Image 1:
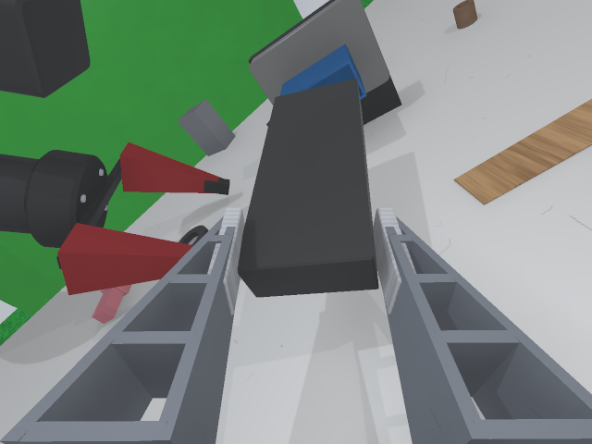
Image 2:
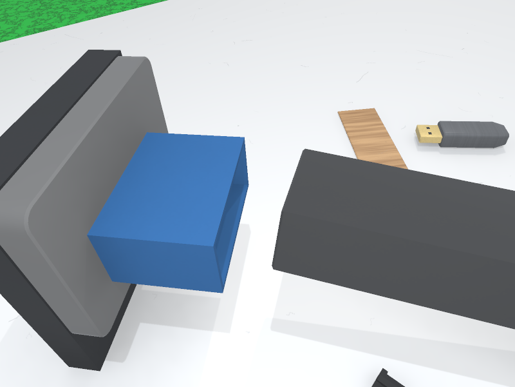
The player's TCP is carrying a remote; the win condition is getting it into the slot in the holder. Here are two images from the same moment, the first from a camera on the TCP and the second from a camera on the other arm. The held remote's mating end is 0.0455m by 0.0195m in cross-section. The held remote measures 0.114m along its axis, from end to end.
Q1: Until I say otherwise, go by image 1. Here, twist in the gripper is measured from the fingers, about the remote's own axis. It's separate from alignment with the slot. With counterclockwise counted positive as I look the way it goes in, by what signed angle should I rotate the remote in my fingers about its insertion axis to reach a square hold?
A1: -16°

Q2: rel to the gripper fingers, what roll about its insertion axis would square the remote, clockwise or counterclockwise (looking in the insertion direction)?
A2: clockwise

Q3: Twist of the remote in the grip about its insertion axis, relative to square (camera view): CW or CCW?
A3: CCW

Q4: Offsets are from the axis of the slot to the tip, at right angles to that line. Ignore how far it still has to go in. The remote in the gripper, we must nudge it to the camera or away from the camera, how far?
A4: Away from the camera, 4.8 mm.

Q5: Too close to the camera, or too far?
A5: Too close.

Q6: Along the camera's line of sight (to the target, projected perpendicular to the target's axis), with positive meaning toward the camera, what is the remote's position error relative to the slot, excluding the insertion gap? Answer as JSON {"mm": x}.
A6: {"mm": 4.8}

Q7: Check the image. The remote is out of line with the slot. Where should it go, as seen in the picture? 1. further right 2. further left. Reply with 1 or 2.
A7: 1

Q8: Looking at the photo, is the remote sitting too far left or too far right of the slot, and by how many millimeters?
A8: Too far left, 1.7 mm

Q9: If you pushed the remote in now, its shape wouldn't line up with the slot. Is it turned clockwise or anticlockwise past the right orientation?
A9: It's turned clockwise past it.

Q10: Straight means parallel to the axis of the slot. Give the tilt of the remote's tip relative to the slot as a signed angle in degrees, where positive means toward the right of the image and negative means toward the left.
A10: +3°

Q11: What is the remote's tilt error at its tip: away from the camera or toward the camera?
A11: The tip is off by 8° toward the camera.
